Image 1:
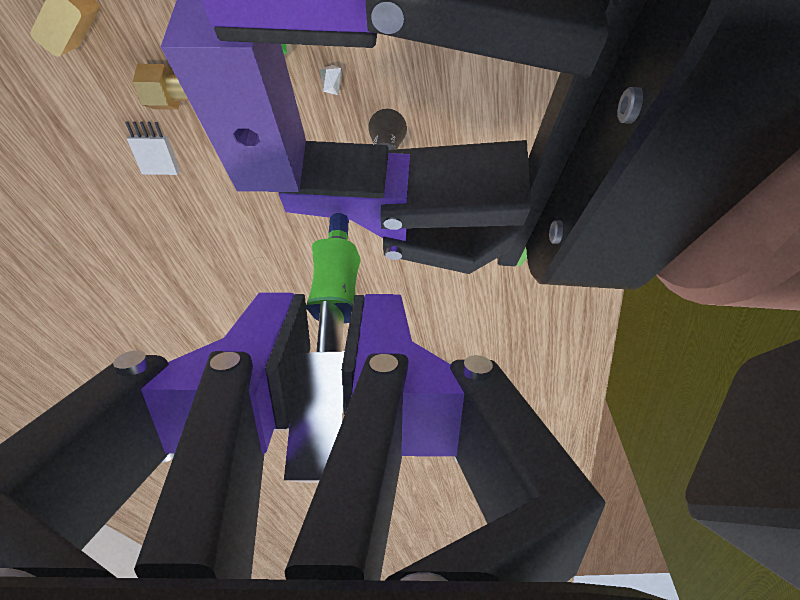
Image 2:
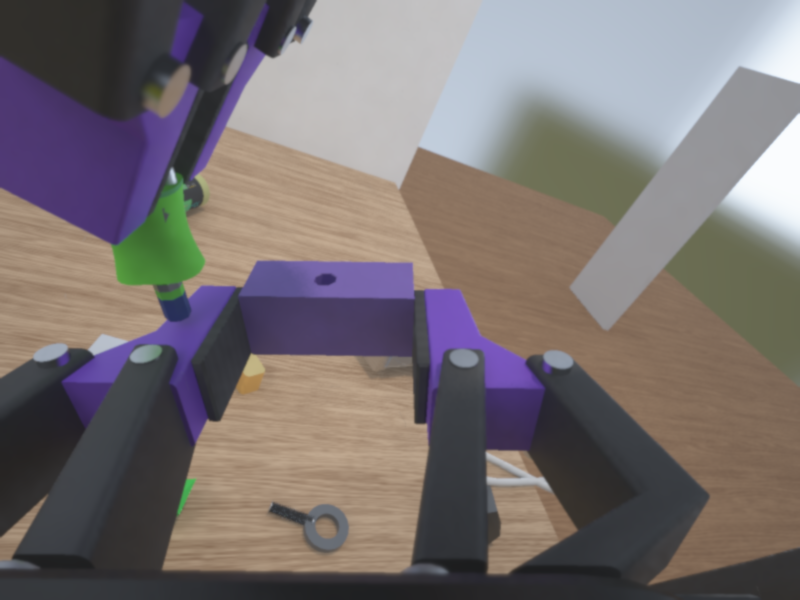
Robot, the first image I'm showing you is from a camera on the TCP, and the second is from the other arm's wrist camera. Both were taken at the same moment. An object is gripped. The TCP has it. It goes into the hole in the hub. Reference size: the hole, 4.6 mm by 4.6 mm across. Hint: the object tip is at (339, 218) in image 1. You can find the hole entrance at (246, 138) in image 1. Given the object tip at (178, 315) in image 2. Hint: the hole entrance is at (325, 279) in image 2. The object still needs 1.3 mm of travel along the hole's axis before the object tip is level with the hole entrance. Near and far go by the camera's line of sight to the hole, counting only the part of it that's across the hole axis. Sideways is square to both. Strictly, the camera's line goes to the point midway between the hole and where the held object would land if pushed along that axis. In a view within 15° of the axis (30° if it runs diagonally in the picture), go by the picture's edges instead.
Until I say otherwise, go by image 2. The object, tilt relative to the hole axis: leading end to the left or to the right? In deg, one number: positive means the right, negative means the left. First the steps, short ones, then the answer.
Leading end at (178, 315)
10 mm back along its center line: (162, 268)
If it were straight, that would be at (162, 268)
The difference has a component of 0.1 px to the left
At about 6.43 px/mm, that's 0.1 / 6.43 = 0.0 mm
Its tail end leans asin(0.0 / 10) = 0° that way
Answer: 0
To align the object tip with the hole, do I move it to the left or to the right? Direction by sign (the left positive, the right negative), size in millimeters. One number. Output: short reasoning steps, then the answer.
Leading end at (178, 315), hole at (325, 279)
Gap along the axis ≈ 1.3 mm
Pushed straight in, it lands at (180, 320)
Its miss has a component of 149.2 px to the left
Scale that way ≈ 5.2 px/mm
Offset = 149.2 / 5.2 = 28.7 mm
Answer: -28.7
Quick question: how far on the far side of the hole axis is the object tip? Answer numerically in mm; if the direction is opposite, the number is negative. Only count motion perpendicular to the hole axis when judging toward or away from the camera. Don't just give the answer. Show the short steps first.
Image 2: leading end at (178, 315), hole at (325, 279)
Image 1: leading end at (339, 218), hole at (246, 138)
Let g be the gap along the axis, d the offset away from image 2's camera, and s the offset to the right in image 2
s ≈ -28.7 mm
In image 2 it looks -4.3 mm out along the axis: 0.85 g + 0.52 d + 0.09 s = -4.3
In image 1 it looks 24.3 mm across the axis (right is positive): -0.69 d - 0.72 s = 24.3
Solving: g = 1.2 mm, d = -5.3 mm
Answer: -5.3
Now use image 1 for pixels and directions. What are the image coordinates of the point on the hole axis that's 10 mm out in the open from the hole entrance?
(238, 178)
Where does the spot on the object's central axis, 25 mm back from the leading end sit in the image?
(332, 311)
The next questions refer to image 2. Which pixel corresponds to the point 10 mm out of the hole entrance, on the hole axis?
(321, 237)
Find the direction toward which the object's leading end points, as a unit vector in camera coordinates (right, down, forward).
[-0.02, 0.81, 0.58]
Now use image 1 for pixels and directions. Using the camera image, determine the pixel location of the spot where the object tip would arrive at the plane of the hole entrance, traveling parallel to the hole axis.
(339, 213)
